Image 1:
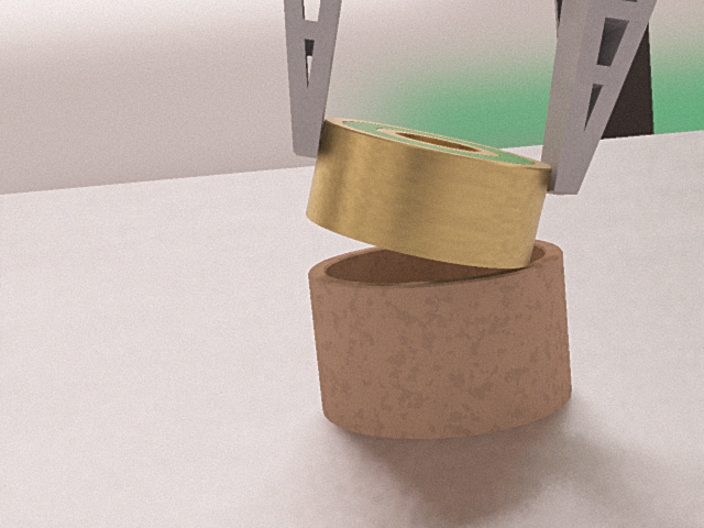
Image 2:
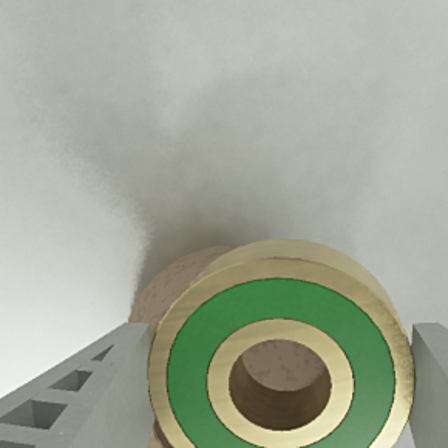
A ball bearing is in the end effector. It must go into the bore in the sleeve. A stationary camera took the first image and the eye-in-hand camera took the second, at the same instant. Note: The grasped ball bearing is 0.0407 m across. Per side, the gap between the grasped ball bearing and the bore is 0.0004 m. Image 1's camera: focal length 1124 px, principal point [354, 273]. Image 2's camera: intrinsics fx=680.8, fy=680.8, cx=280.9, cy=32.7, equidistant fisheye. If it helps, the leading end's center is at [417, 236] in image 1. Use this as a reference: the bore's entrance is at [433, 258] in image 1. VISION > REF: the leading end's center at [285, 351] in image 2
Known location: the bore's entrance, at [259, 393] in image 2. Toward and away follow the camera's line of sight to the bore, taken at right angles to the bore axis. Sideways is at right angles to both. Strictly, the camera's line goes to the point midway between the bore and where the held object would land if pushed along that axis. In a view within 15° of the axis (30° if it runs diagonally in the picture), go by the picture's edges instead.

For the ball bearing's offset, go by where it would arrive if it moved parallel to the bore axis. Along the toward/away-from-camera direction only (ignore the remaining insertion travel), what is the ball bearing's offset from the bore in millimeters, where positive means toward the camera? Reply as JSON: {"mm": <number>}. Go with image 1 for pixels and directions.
{"mm": 10.7}
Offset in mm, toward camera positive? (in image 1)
10.7 mm
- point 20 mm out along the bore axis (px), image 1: [424, 152]
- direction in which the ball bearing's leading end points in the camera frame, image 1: [-0.20, 0.96, 0.20]
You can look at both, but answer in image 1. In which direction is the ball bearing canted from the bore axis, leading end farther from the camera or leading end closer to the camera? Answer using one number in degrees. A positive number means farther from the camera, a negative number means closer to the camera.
0
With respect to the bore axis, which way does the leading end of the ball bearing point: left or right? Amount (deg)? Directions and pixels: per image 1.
17 deg left
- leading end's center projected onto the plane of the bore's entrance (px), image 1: [420, 270]
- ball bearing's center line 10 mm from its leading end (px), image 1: [429, 181]
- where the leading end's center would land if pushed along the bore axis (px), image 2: [276, 340]
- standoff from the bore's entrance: 6.2 mm
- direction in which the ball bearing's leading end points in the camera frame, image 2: [0.05, 0.14, 0.99]
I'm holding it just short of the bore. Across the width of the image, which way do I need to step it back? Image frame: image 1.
To the right.
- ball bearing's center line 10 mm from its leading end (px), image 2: [282, 370]
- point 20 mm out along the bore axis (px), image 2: [287, 439]
